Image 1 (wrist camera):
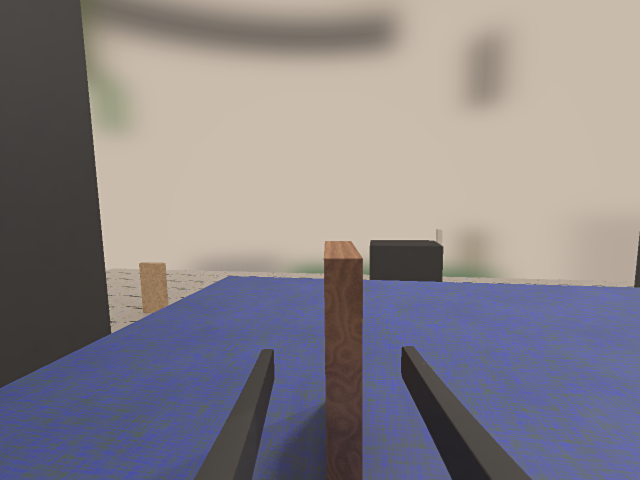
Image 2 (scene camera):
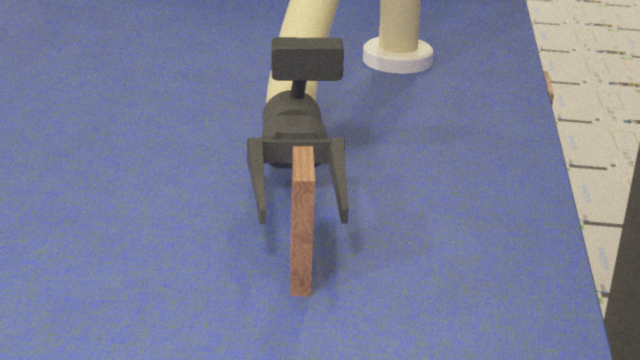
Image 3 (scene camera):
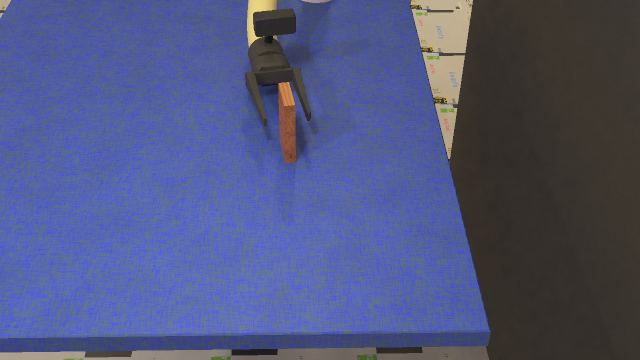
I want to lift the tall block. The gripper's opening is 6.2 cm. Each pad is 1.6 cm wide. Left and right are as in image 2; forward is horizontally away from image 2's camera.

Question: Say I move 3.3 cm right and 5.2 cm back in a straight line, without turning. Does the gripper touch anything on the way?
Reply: Yes.
